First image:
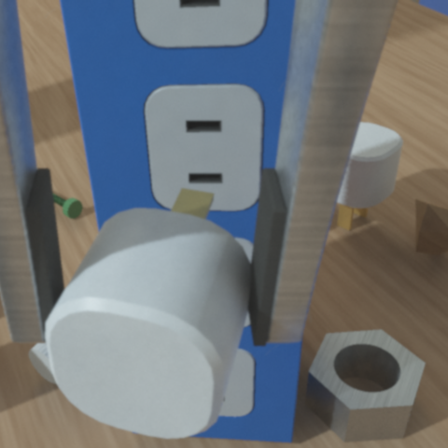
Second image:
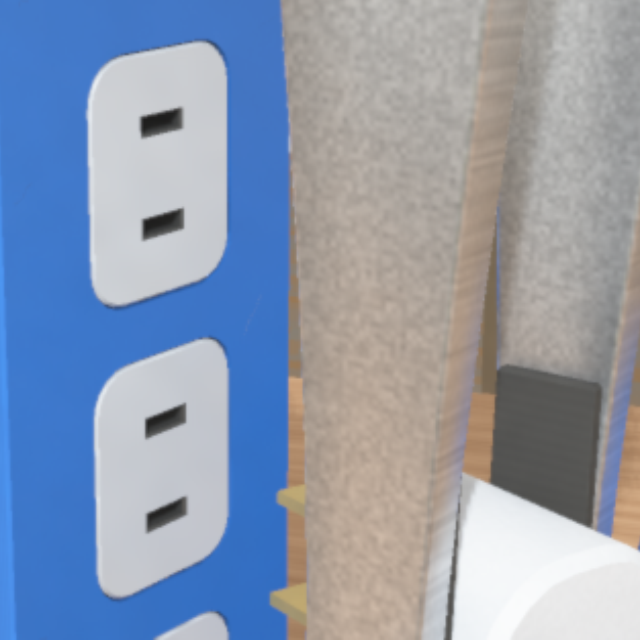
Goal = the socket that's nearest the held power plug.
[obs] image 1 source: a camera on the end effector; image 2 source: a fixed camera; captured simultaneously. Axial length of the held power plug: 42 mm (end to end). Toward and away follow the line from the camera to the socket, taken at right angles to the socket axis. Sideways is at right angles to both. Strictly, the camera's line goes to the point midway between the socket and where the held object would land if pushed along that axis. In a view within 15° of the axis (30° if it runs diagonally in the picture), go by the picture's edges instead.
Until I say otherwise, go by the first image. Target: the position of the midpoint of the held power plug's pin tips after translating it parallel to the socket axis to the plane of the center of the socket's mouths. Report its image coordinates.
(204, 165)
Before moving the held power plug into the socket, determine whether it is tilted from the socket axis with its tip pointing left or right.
Right
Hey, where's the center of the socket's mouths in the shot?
(204, 153)
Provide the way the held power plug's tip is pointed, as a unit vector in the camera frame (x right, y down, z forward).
[0.29, -0.65, 0.70]
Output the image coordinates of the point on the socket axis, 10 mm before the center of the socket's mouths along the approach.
(201, 177)
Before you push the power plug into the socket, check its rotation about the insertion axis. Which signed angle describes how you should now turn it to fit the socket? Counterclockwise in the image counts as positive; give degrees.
+4.4°
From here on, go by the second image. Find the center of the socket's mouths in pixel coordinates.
(166, 468)
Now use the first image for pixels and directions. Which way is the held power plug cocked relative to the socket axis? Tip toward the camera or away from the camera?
Toward
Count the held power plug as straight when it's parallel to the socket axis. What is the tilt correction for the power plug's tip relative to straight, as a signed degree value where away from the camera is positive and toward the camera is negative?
+1.9°
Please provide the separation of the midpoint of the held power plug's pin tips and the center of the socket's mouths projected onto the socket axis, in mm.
20
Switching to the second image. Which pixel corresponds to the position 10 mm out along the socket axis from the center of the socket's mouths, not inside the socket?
(226, 491)
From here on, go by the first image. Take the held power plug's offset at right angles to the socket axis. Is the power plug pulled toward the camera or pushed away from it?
pushed
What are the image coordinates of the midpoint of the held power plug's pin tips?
(196, 219)
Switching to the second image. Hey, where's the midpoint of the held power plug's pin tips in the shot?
(291, 541)
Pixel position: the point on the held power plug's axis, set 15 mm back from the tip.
(382, 591)
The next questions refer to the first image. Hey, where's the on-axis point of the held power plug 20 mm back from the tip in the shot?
(169, 286)
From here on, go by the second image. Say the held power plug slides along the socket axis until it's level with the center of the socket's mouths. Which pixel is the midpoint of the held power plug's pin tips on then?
(165, 491)
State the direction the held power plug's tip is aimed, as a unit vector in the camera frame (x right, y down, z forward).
[-0.54, -0.18, 0.82]
